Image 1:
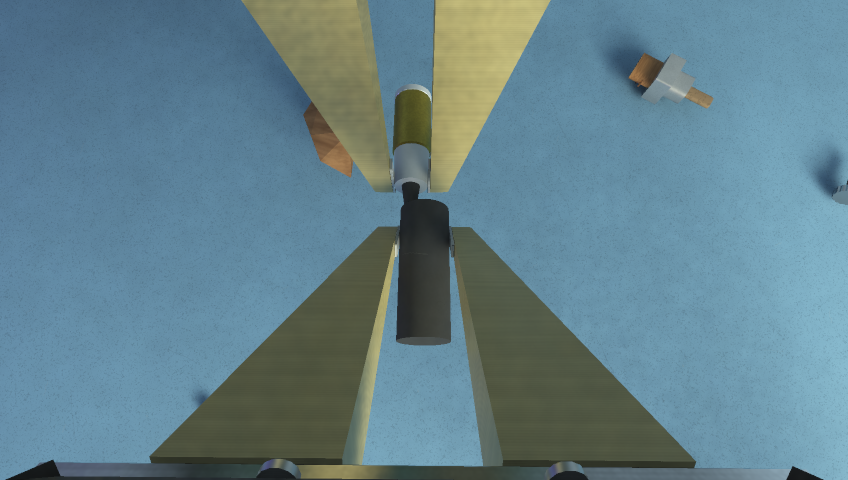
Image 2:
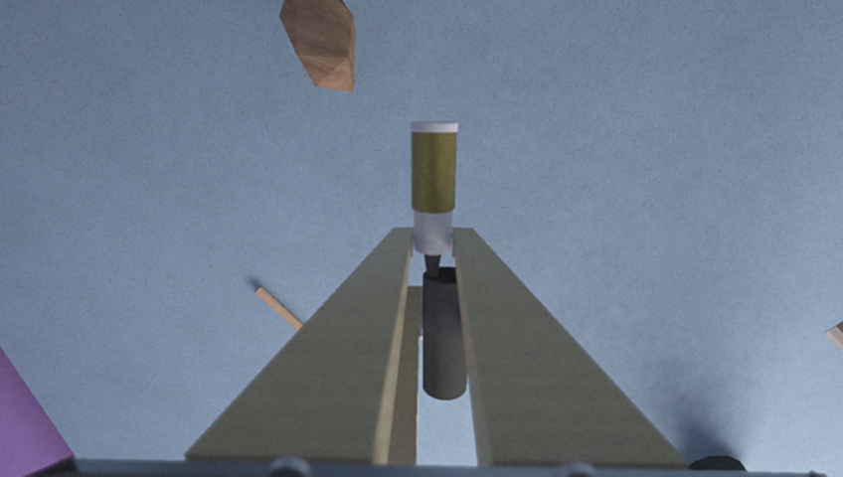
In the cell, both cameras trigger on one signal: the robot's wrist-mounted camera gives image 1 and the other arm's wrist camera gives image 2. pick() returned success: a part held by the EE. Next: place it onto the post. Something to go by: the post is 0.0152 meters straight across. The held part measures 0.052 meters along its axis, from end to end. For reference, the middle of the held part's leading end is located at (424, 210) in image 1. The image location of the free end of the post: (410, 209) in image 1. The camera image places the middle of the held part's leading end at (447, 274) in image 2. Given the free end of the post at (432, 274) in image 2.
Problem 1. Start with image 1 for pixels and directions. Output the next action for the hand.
Shift the part 6 mm left. Then slide it straight on.
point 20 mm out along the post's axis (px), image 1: (409, 255)
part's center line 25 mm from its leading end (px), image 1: (424, 268)
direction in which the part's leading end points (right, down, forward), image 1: [0.01, -0.92, 0.39]
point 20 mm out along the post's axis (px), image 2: (431, 319)
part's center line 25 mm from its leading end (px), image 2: (445, 330)
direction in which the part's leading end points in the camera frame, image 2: [0.00, -0.96, -0.30]
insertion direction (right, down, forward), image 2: [0.00, -0.96, -0.30]
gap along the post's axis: 0 mm
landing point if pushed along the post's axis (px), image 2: (447, 274)
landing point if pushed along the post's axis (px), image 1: (424, 209)
